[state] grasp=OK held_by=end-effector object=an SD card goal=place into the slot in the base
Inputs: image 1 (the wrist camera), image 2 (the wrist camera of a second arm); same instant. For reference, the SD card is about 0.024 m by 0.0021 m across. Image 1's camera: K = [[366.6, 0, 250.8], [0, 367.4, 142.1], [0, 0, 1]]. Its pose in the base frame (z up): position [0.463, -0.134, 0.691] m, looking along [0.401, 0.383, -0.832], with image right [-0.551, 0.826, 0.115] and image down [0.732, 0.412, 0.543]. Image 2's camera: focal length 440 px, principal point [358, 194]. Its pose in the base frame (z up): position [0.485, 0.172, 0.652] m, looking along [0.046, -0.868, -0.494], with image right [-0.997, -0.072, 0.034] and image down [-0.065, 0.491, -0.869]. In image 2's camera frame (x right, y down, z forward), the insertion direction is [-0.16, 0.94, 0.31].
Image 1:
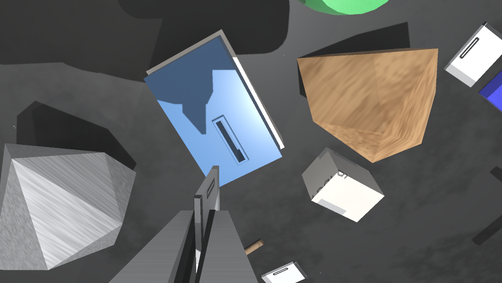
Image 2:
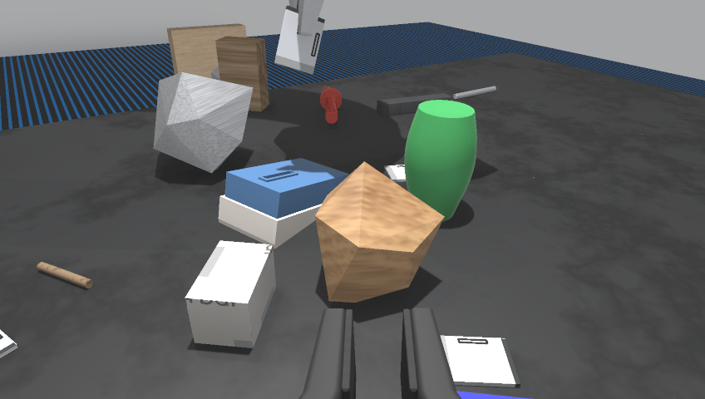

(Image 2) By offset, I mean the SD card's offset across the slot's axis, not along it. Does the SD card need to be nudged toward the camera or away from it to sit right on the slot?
Toward it

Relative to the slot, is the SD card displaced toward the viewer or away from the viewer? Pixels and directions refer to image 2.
Away from the viewer

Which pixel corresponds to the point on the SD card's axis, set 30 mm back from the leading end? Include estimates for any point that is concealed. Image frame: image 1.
[199, 234]

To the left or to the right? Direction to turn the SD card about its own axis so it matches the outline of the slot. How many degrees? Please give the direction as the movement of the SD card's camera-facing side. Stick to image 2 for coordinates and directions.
right, 27.8 degrees

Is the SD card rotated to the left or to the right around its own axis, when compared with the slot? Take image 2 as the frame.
left

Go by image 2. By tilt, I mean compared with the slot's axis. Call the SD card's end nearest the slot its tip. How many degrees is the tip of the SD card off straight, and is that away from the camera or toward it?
7.5°, toward the camera

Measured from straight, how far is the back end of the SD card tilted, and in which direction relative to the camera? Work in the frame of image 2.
7.5°, away from the camera

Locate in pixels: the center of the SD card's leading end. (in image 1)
[216, 196]

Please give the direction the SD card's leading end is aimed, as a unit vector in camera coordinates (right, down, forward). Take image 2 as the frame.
[-0.24, 0.96, 0.17]

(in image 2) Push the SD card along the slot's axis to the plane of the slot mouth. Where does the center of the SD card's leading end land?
[282, 173]

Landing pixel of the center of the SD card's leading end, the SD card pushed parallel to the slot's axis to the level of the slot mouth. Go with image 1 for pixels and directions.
[226, 136]

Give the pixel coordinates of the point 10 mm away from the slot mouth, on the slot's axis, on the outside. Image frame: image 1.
[229, 148]

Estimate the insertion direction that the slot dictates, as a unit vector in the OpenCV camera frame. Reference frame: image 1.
[-0.01, -0.36, 0.93]

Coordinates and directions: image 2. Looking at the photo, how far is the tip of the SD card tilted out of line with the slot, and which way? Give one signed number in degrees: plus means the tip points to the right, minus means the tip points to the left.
-6.1°

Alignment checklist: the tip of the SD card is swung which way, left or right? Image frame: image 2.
left

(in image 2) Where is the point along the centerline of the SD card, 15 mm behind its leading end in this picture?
[299, 42]

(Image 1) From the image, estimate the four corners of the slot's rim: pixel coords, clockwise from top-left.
[215, 122], [222, 119], [245, 159], [239, 162]

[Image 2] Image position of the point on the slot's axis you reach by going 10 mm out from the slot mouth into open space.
[280, 159]

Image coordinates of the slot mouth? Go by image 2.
[279, 174]

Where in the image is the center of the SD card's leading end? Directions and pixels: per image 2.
[294, 68]

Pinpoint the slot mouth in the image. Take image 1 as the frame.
[230, 141]

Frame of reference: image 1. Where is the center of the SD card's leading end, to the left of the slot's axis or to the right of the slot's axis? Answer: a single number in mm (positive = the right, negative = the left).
-2.7

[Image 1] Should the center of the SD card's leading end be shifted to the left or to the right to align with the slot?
right
